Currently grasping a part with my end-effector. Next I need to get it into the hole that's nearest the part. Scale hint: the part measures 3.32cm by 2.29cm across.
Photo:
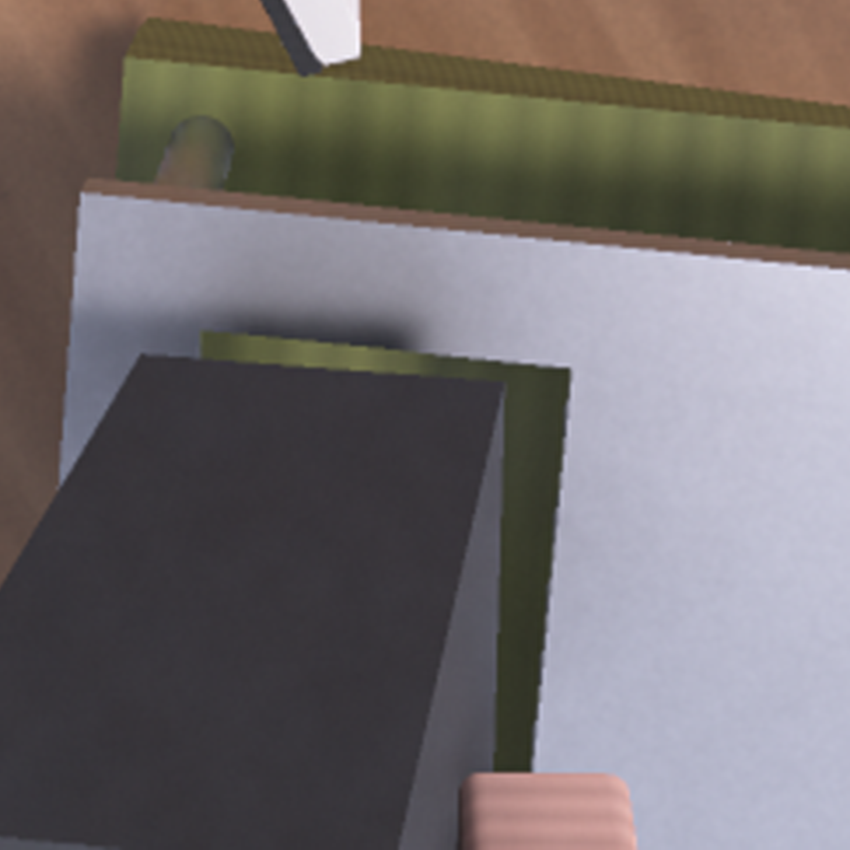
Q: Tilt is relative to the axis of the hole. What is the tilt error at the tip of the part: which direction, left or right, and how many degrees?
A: Right, 5°

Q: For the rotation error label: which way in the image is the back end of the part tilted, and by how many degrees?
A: Left, 5°

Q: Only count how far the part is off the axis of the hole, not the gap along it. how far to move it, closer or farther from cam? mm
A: farther, 3.9 mm

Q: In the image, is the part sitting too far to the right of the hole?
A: No

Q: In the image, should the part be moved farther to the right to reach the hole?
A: Yes

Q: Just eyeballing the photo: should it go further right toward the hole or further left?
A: It should go further right.

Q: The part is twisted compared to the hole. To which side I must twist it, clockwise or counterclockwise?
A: Clockwise

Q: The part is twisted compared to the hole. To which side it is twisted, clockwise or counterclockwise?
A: Counterclockwise

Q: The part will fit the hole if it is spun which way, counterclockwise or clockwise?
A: clockwise
